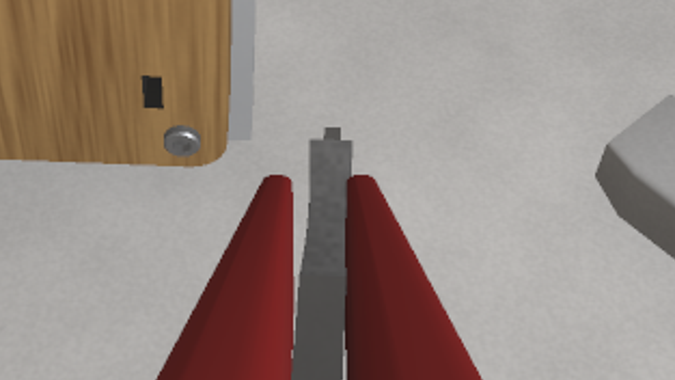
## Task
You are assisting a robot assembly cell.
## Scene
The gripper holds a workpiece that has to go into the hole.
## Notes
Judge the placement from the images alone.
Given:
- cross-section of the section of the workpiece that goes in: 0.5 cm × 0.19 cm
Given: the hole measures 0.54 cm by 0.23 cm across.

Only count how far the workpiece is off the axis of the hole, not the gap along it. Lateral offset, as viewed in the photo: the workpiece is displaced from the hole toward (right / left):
Right
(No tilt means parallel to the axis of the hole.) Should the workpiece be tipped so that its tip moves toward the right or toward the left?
Its tip should move toward the left.
